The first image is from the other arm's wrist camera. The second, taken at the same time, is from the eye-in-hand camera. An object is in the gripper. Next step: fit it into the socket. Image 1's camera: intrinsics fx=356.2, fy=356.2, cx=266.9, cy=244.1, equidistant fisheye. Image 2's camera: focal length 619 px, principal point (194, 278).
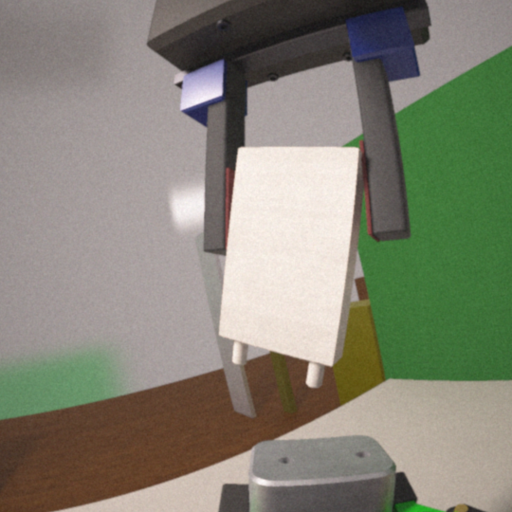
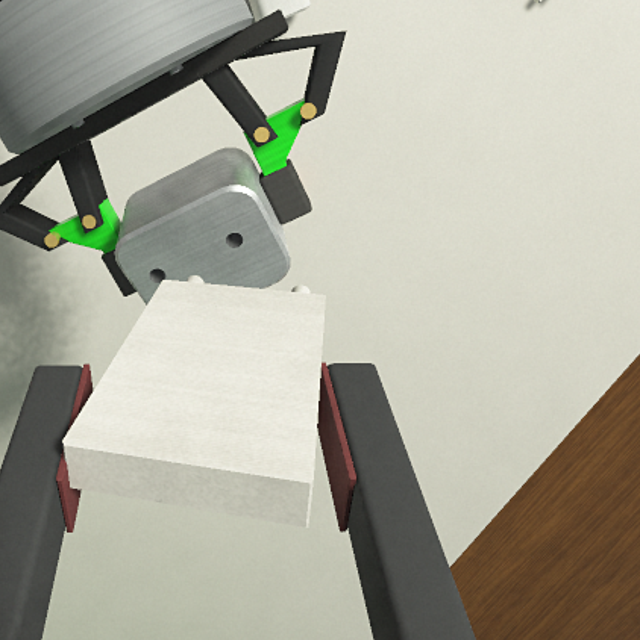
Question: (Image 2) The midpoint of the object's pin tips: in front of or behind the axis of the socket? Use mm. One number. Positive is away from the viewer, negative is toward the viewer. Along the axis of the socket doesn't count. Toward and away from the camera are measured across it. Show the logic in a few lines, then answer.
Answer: Image 2: tip at (247, 287), socket at (195, 258)
Image 1: tip at (274, 374), socket at (324, 458)
Let g be the gap along the axis, d the offset away from image 2's camera, and s the offset to the right in image 2
s ≈ 13.7 mm
In image 2 it looks 7.0 mm out along the axis: 0.51 g + 0.86 d - 0.06 s = 7.0
In image 1 it looks 26.1 mm out along the axis: 0.9 g + 0.41 d + 0.12 s = 26.1
Solving: g = 31.6 mm, d = -9.6 mm
=> -9.6
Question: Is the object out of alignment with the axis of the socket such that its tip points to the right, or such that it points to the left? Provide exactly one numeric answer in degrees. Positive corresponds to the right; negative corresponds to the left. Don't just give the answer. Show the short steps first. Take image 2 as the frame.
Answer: Tip at (247, 287)
50 mm back along its center line: (207, 409)
If it were straight, that would be at (265, 439)
The difference has a component of 56.9 px to the left
At about 5.65 px/mm, that's 56.9 / 5.65 = 10.1 mm
Its back end leans asin(10.1 / 50) = 12° that way, so its tip points to the right
=> 12
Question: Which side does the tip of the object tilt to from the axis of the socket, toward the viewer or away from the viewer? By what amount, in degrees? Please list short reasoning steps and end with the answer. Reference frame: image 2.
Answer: Tip at (247, 287)
50 mm back along its center line: (207, 409)
If it were straight, that would be at (265, 439)
The difference has a component of 26.2 px toward the viewer
At about 4.04 px/mm, that's 26.2 / 4.04 = 6.5 mm
Its back end leans asin(6.5 / 50) = 7° that way, so its tip points away from the viewer
=> away, 7°
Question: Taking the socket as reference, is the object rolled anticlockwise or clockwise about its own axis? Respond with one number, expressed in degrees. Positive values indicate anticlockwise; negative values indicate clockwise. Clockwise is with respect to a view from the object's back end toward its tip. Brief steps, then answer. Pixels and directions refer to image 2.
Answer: Across its tip, its midline runs from (187, 281) to (310, 293)
Matched to the socket, that would run from (193, 307) to (305, 266)
So it's rolled about 28° clockwise
=> -28
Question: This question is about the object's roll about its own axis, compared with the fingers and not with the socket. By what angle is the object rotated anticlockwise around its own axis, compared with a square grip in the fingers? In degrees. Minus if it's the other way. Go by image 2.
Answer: -1
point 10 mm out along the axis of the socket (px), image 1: (325, 431)
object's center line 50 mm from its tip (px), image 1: (294, 212)
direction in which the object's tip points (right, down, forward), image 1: [-0.11, 0.99, 0.04]
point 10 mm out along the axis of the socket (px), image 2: (194, 276)
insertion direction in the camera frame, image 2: [0.01, -0.53, 0.85]
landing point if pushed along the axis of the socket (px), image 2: (240, 228)
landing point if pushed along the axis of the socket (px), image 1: (276, 463)
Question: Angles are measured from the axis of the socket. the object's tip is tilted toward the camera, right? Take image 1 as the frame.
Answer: no
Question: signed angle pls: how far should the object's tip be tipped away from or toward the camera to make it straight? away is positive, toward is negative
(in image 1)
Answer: -11°
